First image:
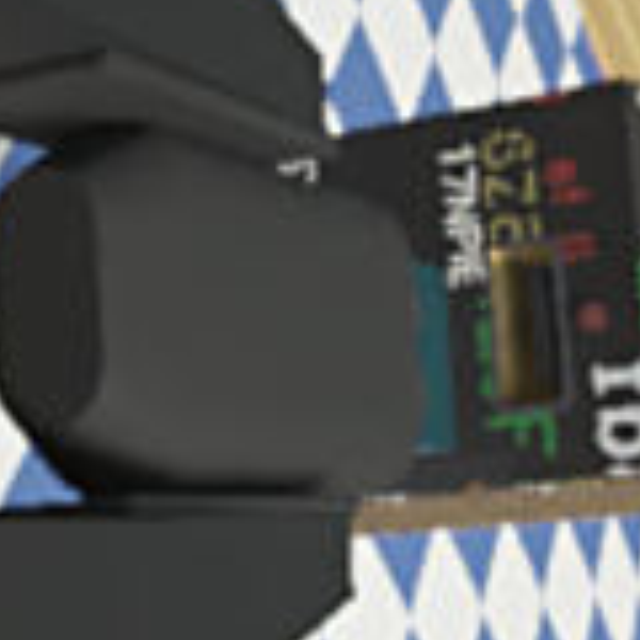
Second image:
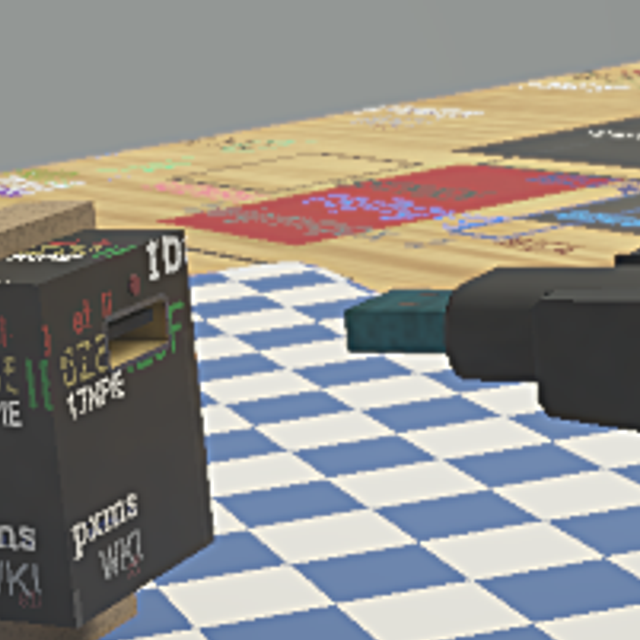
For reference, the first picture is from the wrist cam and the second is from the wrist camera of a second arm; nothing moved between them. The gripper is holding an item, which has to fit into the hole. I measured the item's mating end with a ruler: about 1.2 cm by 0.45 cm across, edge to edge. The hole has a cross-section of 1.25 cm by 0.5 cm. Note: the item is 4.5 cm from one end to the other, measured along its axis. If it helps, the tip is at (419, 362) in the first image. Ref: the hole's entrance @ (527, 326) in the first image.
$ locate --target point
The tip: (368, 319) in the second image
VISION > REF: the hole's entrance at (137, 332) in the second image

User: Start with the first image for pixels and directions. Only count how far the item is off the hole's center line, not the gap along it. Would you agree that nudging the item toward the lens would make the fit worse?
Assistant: Yes
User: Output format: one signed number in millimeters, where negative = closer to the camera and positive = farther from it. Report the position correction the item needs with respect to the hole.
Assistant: 2.2
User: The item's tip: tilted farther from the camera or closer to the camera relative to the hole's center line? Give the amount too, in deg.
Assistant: 0 degrees
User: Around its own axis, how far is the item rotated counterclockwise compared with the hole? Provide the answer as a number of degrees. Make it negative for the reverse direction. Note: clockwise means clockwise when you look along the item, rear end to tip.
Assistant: -1
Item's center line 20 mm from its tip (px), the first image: (287, 340)
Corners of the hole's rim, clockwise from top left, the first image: (490, 251), (551, 242), (565, 401), (503, 408)
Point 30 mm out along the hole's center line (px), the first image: (374, 289)
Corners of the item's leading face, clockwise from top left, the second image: (342, 309), (391, 287), (394, 329), (345, 353)
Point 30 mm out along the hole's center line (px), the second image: (392, 338)
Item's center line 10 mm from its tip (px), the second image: (459, 321)
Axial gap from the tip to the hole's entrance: 25.4 mm
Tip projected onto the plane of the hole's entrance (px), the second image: (157, 316)
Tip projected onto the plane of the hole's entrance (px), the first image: (543, 382)
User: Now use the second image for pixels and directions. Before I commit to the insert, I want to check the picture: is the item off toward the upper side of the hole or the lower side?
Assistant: It's off toward the upper side in the picture.
